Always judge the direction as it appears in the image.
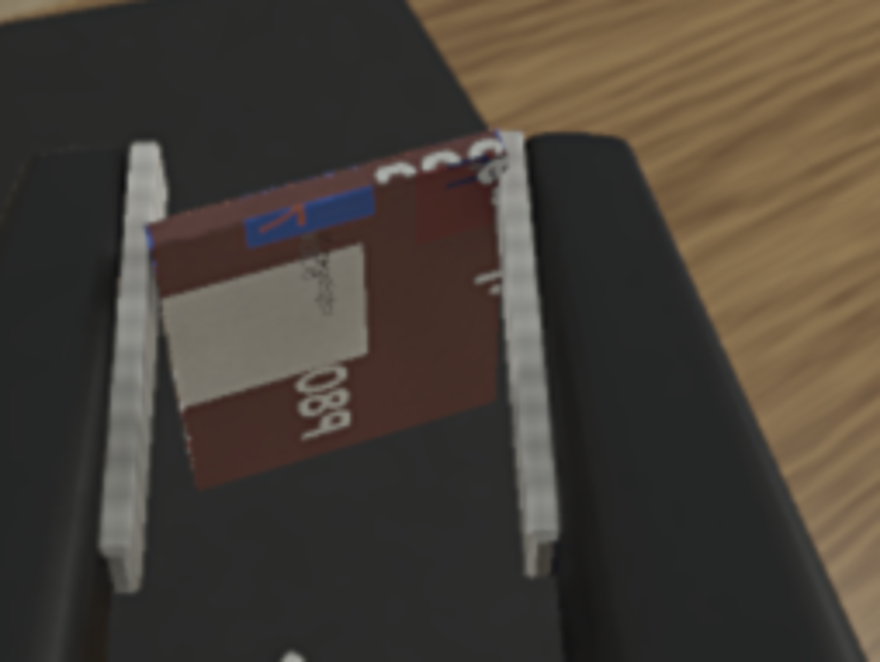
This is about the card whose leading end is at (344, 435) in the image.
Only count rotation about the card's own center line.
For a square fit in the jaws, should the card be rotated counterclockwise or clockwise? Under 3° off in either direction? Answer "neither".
clockwise
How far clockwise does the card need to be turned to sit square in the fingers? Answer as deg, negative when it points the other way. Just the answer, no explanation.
+17
